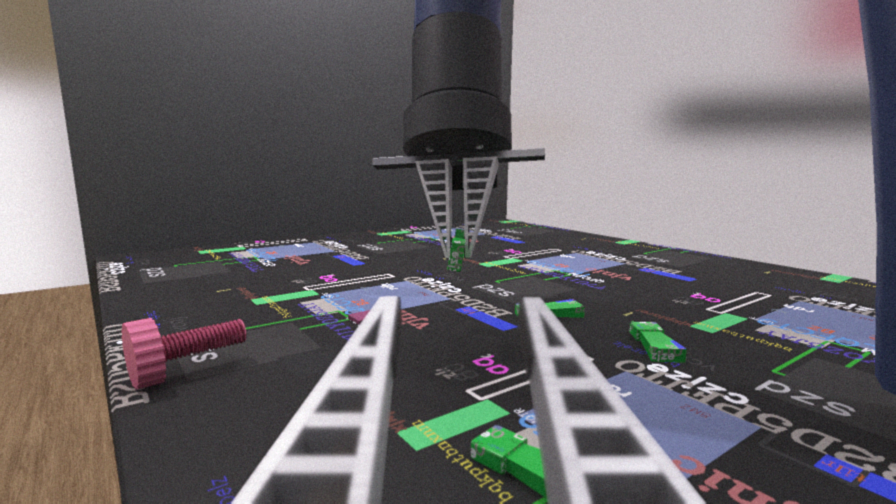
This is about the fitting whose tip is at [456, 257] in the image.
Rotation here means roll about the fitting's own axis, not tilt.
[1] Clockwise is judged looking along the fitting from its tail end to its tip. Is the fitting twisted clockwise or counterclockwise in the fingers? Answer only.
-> counterclockwise
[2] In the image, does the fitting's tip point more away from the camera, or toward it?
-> toward
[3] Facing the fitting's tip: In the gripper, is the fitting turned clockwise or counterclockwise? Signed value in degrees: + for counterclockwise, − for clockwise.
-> -12.3
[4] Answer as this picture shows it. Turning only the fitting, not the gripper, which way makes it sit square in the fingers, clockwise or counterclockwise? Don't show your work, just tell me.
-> counterclockwise
